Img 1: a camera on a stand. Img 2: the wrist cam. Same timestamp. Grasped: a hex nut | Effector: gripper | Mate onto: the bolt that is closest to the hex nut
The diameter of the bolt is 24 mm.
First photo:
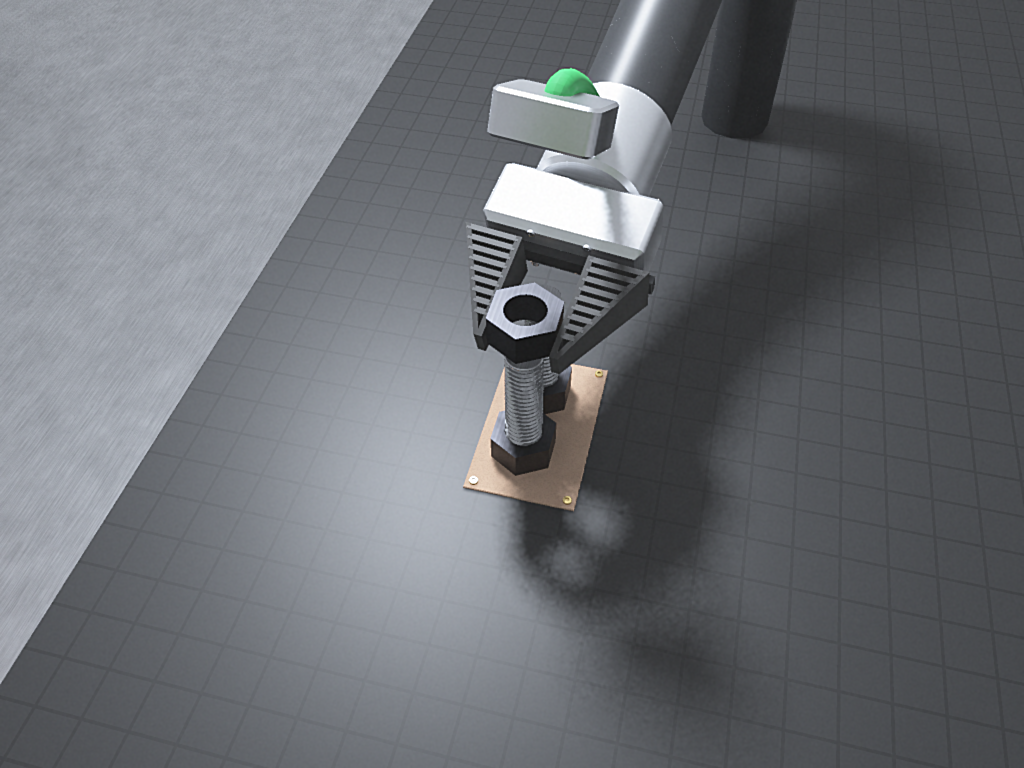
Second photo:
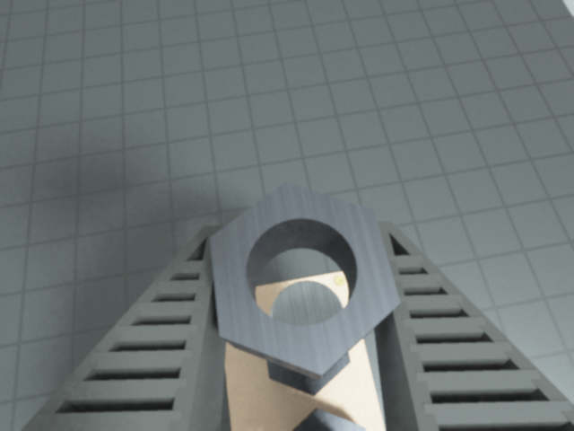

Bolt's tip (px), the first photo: (524, 355)
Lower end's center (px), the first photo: (525, 335)
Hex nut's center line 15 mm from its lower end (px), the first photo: (525, 316)
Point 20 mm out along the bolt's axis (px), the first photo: (524, 331)
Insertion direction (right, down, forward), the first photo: [0.01, 0.64, 0.76]
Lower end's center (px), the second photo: (301, 291)
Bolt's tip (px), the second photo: (307, 316)
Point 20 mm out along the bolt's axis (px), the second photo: (308, 301)
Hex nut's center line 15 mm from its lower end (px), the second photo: (301, 276)
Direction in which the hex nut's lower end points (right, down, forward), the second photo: [0.01, 0.40, 0.92]
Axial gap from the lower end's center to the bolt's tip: 19.7 mm
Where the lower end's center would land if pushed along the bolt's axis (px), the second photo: (301, 307)
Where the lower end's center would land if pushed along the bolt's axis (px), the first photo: (525, 359)
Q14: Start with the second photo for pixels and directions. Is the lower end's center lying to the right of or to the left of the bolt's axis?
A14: Left
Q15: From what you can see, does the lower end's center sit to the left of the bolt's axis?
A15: Yes
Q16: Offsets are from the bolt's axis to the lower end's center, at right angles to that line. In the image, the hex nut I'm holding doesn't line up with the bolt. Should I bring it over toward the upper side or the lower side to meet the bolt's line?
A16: lower
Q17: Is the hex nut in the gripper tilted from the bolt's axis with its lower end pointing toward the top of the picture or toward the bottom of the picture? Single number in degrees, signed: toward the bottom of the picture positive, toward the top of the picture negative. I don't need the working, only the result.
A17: 0
